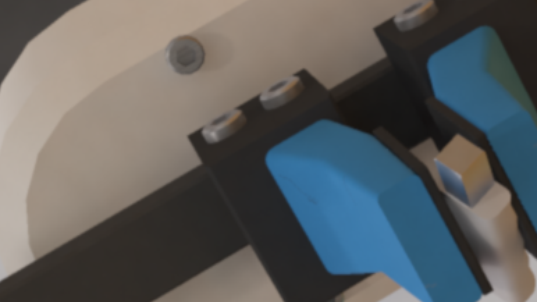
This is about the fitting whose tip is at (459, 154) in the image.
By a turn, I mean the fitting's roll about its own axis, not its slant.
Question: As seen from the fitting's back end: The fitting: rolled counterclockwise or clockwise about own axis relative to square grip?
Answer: Clockwise
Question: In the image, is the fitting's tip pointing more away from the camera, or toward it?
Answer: Toward
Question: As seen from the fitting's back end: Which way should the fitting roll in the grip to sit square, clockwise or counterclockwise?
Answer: Counterclockwise
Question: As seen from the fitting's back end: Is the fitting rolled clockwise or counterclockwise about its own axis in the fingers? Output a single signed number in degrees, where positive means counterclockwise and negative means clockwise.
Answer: -18.8
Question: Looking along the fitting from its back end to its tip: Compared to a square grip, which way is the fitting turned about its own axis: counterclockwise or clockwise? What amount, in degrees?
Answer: 18.8 degrees clockwise
